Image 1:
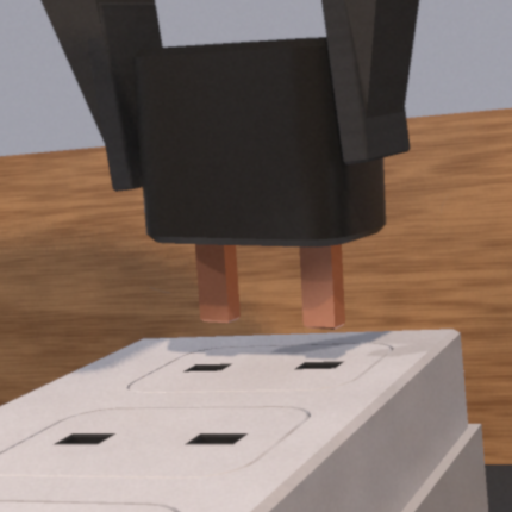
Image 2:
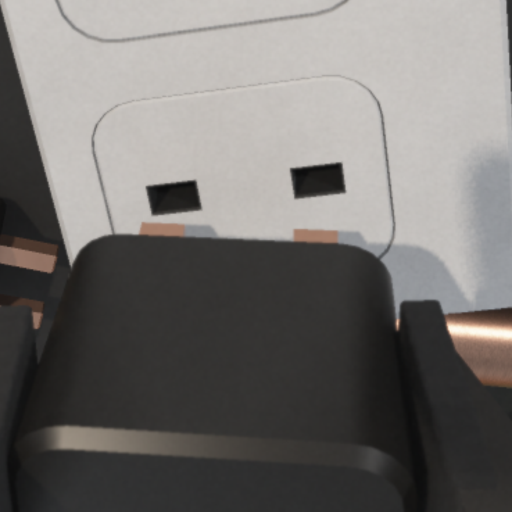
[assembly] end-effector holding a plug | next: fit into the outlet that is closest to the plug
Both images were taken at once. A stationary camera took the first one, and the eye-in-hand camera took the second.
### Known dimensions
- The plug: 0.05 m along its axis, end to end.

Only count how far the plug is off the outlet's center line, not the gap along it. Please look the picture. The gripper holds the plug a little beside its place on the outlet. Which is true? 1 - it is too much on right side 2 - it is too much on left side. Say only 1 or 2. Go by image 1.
1
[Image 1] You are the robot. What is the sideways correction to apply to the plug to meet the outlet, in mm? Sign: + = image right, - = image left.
-2 mm
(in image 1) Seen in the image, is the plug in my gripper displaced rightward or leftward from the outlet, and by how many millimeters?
Rightward, 2 mm
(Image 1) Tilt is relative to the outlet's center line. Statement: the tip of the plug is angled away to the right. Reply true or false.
false
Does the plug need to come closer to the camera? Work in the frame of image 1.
Yes.
